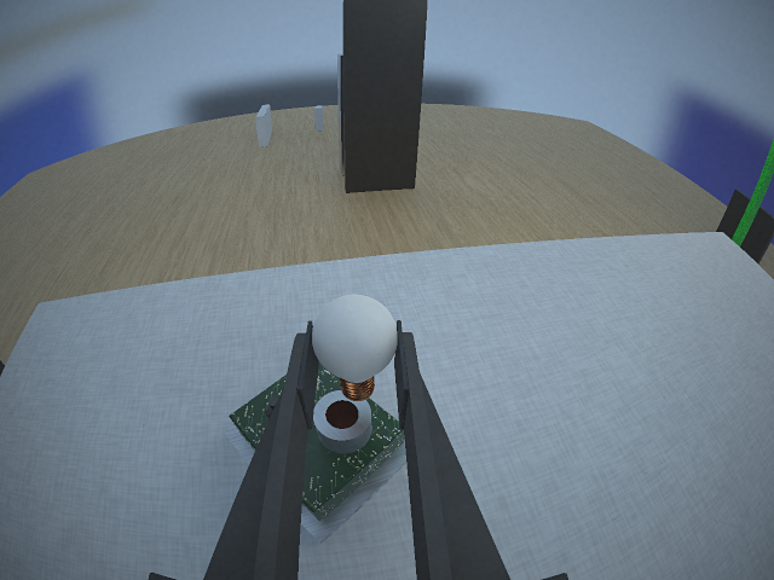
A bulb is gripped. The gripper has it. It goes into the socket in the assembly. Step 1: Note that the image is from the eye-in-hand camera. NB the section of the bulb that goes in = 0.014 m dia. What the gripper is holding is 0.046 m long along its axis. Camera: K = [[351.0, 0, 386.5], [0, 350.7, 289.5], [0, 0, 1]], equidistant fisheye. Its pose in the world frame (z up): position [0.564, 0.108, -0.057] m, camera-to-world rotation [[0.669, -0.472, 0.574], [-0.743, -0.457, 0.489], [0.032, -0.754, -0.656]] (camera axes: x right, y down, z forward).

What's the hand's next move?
Shift the bulb 8 mm left and 3 mm to the near side. Then push it straight in.
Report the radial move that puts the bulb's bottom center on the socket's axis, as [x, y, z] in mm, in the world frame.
[-7.6, 2.9, 0.0]
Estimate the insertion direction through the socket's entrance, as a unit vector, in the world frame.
[0.00, 0.00, -1.00]
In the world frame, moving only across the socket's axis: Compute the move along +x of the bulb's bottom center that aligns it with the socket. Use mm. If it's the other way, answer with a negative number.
-8
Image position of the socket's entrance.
[342, 414]
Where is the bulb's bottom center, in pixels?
[357, 388]
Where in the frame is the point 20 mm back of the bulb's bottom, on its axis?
[355, 357]
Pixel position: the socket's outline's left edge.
[325, 415]
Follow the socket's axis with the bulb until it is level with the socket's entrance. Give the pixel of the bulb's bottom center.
[358, 407]
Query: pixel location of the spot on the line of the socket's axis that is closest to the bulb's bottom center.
[339, 394]
